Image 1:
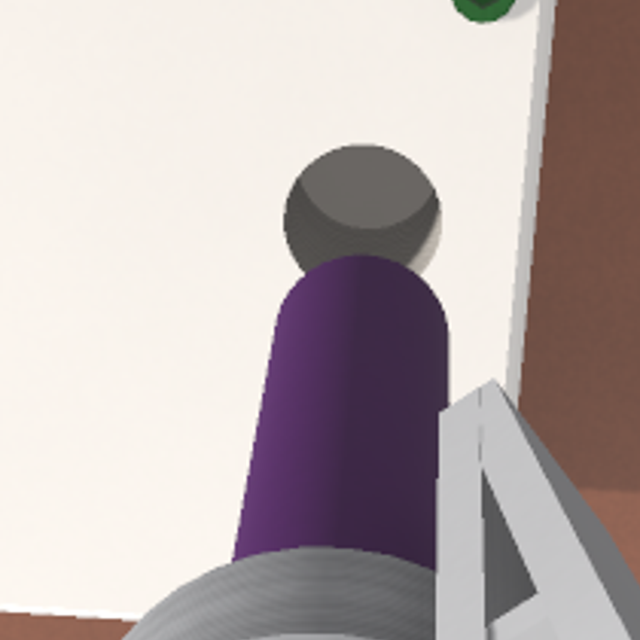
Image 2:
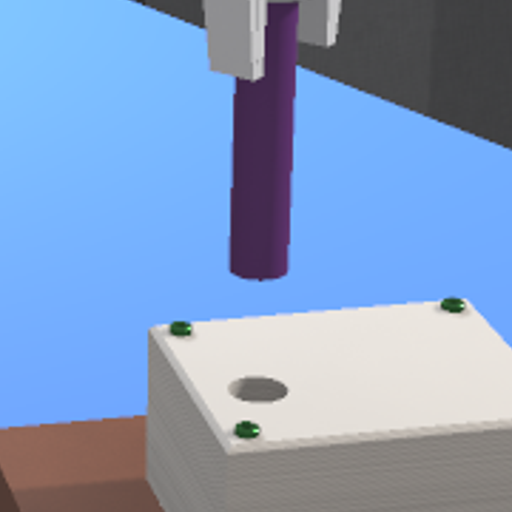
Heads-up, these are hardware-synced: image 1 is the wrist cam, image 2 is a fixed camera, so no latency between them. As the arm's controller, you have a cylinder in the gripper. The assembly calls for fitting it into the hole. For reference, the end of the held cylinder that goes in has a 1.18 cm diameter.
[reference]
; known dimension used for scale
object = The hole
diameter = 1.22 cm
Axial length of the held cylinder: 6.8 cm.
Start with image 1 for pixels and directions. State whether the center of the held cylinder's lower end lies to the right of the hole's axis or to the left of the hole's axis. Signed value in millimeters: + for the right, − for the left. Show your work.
Leading end at (361, 339), hole at (362, 222)
Gap along the axis ≈ 26.5 mm
Pushed straight in, it lands at (371, 226)
Its miss has a component of 8.5 px to the right
Scale that way ≈ 12.98 px/mm
Offset = 8.5 / 12.98 = 0.7 mm
Answer: 0.7

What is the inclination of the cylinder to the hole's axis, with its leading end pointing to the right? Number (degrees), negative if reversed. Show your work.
Leading end at (361, 339)
30 mm back along its center line: (347, 515)
If it were straight, that would be at (347, 515)
The difference has a component of 0.0 px to the left
At about 17.85 px/mm, that's 0.0 / 17.85 = 0.0 mm
Its back end leans asin(0.0 / 30) = 0° that way
Answer: 0

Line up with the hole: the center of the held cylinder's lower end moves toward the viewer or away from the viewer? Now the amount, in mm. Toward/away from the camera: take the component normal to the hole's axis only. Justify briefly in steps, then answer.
Image 1: leading end at (361, 339), hole at (362, 222)
Image 2: leading end at (258, 269), hole at (257, 389)
Let g be the gap along the axis, d the offset away from image 1's camera, and s the offset to the right in image 1
s ≈ 0.7 mm
In image 1 it looks 7.7 mm out along the axis: 0.28 g + 0.96 d - 0.01 s = 7.7
In image 2 it looks 24.0 mm out along the axis: 0.9 g + 0.42 d - 0.12 s = 24.0
Solving: g = 26.6 mm, d = 0.3 mm
Answer: Toward, 0.3 mm

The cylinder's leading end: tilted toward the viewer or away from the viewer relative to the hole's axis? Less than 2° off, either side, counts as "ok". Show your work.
If it were straight, the cylinder would be seen about 19° from end-on
It's seen about 19° from end-on
Its back end leans 19 - 19 = 0°
Answer: ok

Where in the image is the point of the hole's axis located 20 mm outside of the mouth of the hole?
(355, 304)

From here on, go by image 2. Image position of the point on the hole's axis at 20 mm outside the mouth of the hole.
(261, 299)

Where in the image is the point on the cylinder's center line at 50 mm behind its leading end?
(266, 30)

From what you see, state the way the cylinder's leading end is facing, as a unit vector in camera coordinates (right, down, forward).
[0.03, 0.93, 0.37]

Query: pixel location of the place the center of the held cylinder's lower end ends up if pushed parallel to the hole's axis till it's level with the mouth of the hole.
(254, 389)
